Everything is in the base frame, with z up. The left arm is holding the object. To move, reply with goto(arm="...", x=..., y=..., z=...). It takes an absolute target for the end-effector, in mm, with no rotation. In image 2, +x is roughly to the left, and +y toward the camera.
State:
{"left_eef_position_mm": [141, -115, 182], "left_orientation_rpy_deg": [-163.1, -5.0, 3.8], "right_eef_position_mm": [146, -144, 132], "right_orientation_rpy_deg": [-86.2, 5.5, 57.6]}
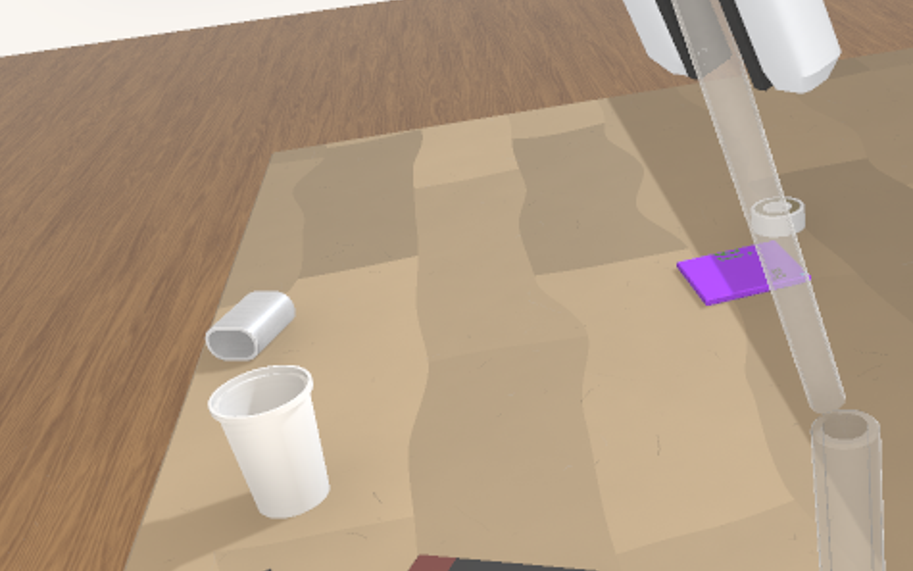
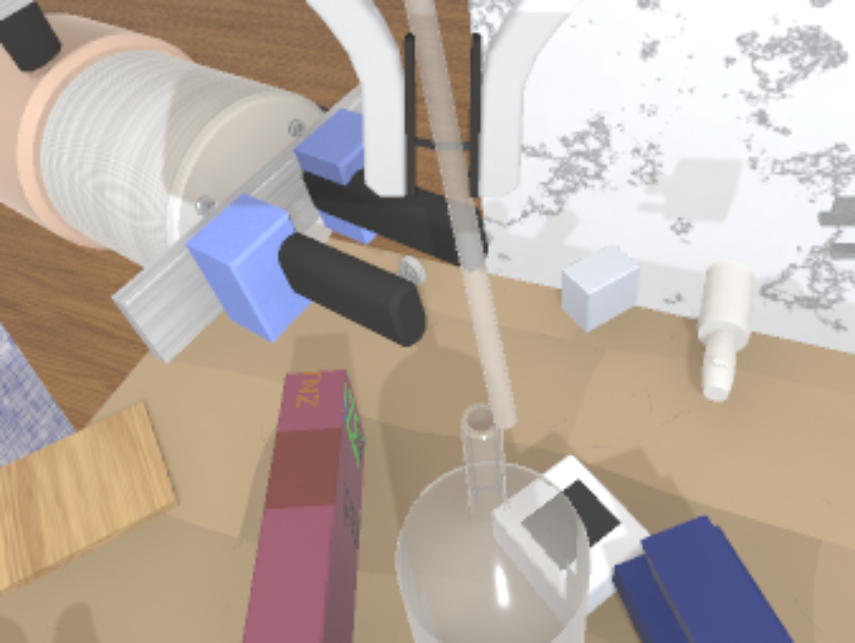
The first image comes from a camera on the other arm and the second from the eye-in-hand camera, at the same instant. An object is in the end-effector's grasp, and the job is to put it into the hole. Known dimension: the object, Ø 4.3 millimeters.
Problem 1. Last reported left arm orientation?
[-163.1, -5.0, 3.8]
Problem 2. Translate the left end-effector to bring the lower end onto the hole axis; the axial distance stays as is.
goto(arm="left", x=146, y=-116, z=182)
